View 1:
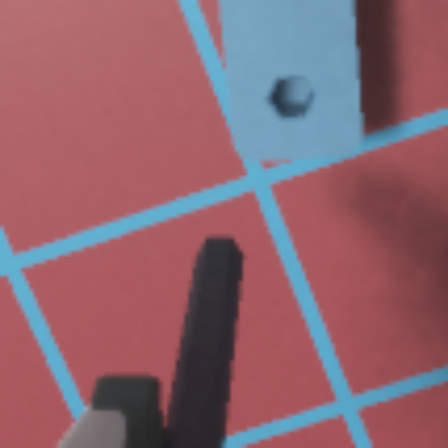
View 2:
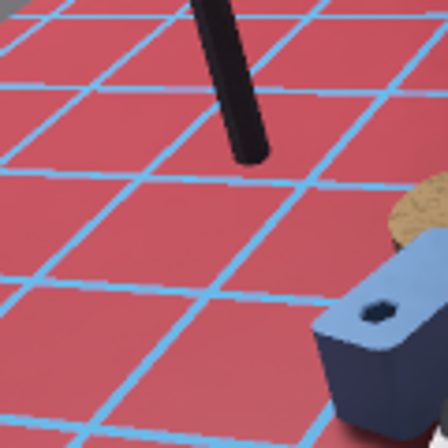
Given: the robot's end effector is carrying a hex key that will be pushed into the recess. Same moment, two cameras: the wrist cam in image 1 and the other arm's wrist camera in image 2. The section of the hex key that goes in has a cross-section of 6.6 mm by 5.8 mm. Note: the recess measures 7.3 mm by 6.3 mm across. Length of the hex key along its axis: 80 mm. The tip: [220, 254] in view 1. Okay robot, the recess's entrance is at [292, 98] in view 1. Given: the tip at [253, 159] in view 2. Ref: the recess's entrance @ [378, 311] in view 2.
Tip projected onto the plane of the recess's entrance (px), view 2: [300, 328]
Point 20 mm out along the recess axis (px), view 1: [291, 138]
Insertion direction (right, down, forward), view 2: [0.17, 0.87, 0.47]
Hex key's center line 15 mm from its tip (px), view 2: [232, 83]
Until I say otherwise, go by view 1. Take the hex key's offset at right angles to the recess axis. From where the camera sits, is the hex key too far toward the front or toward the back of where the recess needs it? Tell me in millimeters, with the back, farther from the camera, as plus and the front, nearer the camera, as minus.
+12.1 mm
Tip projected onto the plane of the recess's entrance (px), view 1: [231, 165]
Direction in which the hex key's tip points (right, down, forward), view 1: [0.00, -0.34, 0.94]
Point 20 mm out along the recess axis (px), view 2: [356, 220]
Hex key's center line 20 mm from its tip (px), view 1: [211, 317]
